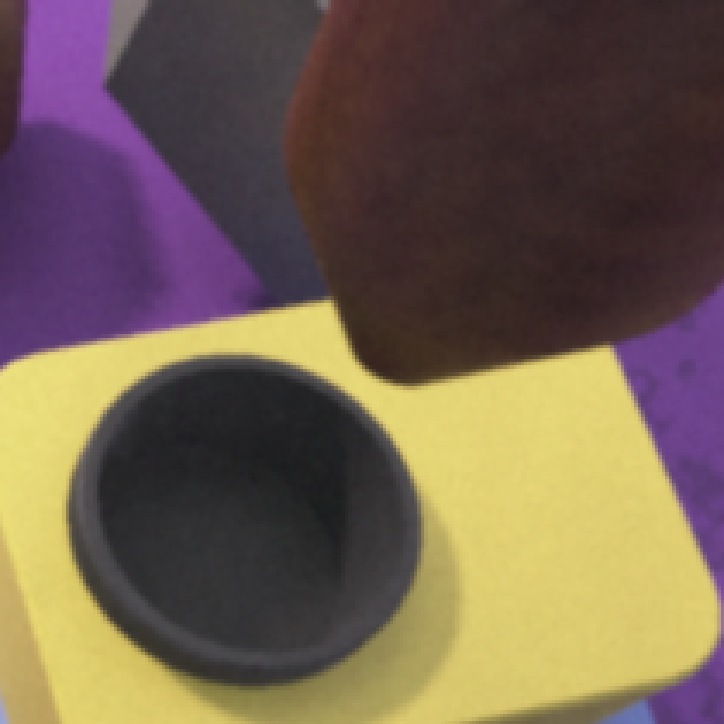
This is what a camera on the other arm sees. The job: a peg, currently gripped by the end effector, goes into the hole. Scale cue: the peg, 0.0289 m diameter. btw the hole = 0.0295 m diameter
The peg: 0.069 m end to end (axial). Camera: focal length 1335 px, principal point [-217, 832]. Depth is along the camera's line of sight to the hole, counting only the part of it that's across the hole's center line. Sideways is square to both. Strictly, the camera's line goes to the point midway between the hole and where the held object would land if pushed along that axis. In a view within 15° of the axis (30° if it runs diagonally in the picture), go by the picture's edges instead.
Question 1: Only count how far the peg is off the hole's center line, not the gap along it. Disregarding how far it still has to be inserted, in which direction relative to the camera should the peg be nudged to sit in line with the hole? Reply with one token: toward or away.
toward
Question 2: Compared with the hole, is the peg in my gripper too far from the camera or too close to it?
It's too far from the camera.
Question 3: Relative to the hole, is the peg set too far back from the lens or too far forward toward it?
Too far back from the lens, 1.1 mm.
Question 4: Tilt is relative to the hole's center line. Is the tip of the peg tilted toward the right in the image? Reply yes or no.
yes
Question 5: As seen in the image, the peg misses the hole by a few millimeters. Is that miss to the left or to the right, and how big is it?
To the right, 0.9 mm
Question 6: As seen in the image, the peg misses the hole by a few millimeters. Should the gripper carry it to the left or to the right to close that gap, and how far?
To the left, 0.9 mm
